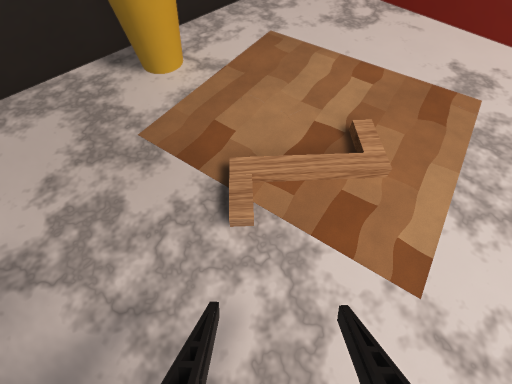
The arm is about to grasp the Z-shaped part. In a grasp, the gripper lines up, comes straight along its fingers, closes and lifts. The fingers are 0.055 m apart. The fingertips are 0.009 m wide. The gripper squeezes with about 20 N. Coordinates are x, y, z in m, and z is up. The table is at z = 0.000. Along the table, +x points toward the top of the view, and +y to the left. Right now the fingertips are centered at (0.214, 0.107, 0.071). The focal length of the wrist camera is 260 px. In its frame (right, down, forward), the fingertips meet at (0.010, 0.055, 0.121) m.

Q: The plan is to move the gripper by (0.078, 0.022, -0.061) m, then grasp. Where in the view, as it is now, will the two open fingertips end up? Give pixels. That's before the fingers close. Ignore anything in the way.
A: (209, 219) and (275, 221)

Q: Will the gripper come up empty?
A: No.

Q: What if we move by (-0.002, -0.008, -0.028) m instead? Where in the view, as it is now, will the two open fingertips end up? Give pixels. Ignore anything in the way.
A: (240, 321) and (340, 324)

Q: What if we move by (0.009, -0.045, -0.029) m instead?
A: (305, 301) and (401, 304)

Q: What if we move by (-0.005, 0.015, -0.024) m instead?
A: (195, 327) and (299, 330)

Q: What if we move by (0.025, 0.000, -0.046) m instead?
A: (230, 279) and (312, 281)

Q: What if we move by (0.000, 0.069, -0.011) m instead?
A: (84, 313) and (194, 316)

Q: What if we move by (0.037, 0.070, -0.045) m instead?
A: (129, 261) and (209, 263)
